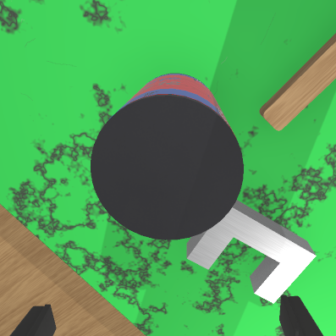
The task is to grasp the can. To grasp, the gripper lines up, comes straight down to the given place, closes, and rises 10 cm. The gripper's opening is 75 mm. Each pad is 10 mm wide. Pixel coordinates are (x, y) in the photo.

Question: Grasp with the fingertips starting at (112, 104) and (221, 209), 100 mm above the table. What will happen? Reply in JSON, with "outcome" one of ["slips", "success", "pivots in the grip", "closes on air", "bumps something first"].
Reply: {"outcome": "success"}
